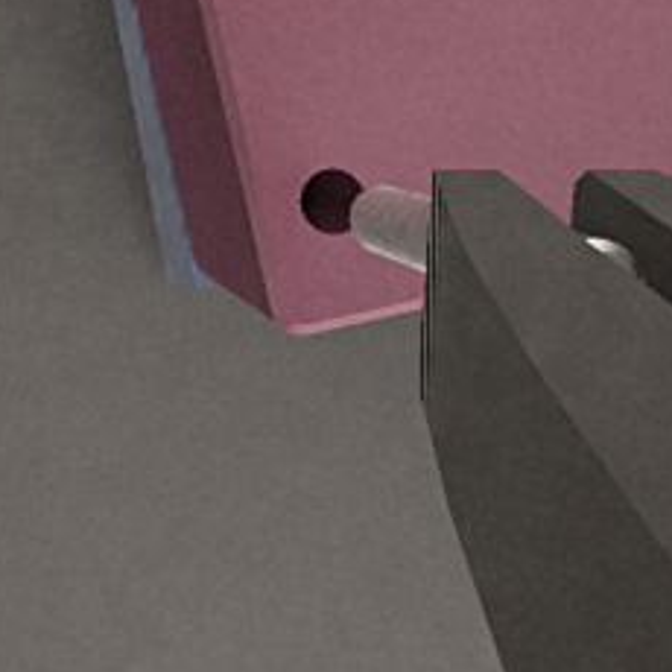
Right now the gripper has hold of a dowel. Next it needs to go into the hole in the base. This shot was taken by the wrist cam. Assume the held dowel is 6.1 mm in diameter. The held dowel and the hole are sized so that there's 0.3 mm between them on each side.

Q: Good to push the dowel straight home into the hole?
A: Yes. It's lined up and straight, so push it straight in.
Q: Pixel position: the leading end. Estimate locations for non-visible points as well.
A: (380,218)
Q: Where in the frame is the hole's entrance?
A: (333,201)
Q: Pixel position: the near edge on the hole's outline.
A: (301,191)
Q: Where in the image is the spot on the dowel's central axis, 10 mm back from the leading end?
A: (417,230)
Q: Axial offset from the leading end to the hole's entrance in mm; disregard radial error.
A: 16.5 mm
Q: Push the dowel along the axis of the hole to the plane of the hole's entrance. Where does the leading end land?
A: (330,202)
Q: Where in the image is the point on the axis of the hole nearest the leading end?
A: (384,217)
